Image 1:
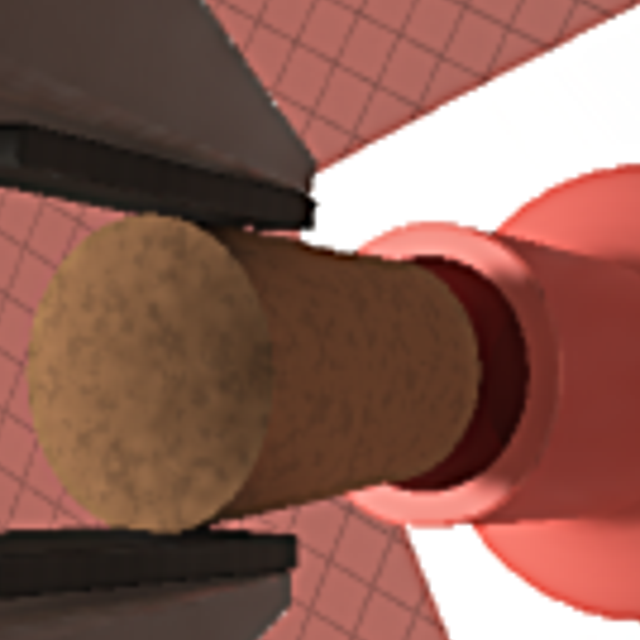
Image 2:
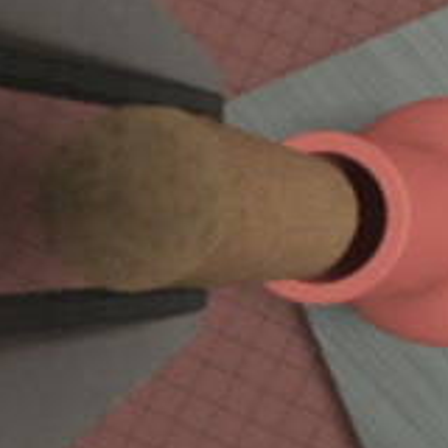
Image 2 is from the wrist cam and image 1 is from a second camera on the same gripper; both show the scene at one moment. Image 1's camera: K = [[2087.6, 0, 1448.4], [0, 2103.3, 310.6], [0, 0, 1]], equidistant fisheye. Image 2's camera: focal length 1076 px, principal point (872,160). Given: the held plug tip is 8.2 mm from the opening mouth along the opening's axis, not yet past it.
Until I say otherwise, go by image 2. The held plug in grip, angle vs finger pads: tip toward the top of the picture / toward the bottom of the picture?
Down
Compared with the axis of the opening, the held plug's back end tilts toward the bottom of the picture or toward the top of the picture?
Up
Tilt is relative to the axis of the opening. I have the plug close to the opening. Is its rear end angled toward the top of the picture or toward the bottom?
Top
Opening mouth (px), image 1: (424,373)
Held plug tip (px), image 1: (383,370)
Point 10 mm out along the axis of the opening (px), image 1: (373,369)
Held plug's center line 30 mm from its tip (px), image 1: (193,374)
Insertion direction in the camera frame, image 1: [-0.04, 0.07, 1.00]
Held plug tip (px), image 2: (293,216)
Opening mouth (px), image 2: (320,217)
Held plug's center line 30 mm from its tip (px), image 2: (170,200)
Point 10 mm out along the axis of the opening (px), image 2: (287,216)
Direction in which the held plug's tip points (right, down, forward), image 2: [-0.05, 0.11, 0.99]
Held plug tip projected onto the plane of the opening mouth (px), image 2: (319,217)
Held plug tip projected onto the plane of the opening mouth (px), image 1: (424,373)
